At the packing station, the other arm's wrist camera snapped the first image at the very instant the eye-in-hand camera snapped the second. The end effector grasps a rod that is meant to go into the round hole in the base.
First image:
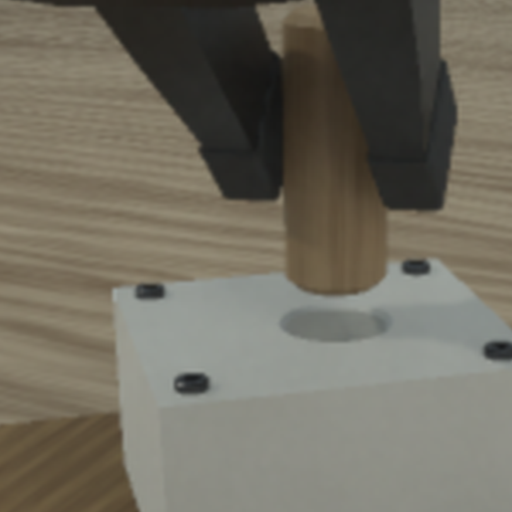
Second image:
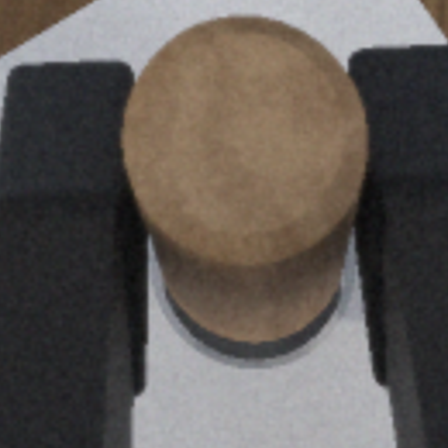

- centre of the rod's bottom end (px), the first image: (336, 283)
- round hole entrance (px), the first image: (336, 322)
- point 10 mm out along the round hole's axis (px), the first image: (335, 260)
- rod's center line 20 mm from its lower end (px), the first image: (335, 155)
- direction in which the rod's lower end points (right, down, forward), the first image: [-0.02, 0.93, 0.36]
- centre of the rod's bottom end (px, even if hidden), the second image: (251, 243)
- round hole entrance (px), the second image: (252, 257)
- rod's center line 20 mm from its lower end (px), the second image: (248, 197)
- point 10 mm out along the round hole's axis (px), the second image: (250, 237)
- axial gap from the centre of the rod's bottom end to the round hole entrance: 0.0062 m
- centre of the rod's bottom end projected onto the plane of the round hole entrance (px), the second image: (252, 256)
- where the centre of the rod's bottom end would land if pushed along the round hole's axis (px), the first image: (336, 321)
